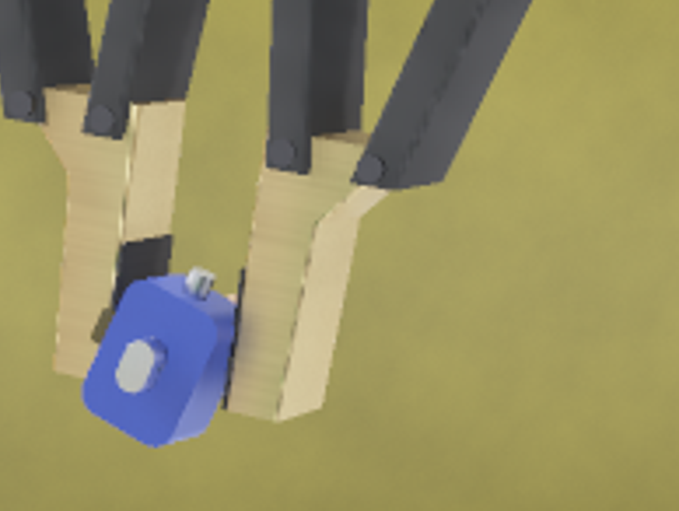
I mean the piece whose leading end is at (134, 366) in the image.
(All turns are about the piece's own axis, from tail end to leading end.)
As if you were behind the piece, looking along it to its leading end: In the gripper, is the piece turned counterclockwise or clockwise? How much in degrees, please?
Counterclockwise, 17°
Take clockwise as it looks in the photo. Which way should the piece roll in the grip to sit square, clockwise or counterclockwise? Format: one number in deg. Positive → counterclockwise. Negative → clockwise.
17
